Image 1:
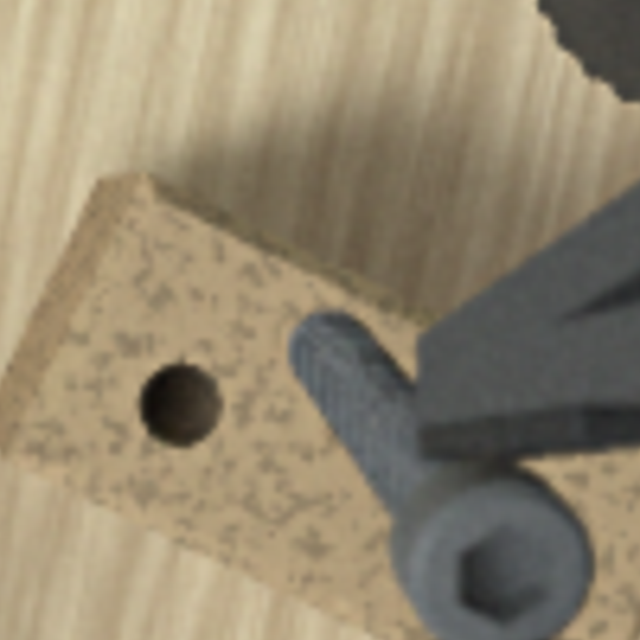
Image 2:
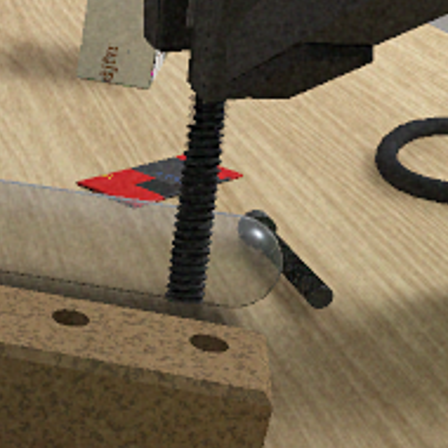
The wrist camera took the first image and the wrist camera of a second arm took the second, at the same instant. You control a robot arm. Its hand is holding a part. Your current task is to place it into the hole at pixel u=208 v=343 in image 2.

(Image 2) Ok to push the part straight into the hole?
Not yet. Tilt the part's rear end 4° to the right and 10° nearer to the camera, pivoting on its leading end. Move the part 4.1 mm to the right and 7.0 mm further from the camera. Then slide it straight in.
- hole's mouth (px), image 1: (180, 405)
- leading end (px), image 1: (327, 348)
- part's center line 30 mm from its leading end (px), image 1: (458, 515)
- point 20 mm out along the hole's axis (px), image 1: (241, 438)
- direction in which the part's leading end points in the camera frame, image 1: [0.00, -0.29, 0.96]
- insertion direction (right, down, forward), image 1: [-0.02, -0.10, 0.99]
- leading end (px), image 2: (184, 300)
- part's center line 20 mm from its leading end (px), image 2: (204, 142)
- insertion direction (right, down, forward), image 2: [-0.10, 0.91, 0.41]
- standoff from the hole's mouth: 8.4 mm
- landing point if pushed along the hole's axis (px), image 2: (172, 359)
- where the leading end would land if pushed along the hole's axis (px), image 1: (297, 340)
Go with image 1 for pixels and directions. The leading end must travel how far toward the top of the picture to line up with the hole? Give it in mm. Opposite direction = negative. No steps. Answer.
-4.0
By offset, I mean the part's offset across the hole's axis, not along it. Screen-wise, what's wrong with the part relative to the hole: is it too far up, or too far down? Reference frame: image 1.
It's too far up on the screen.
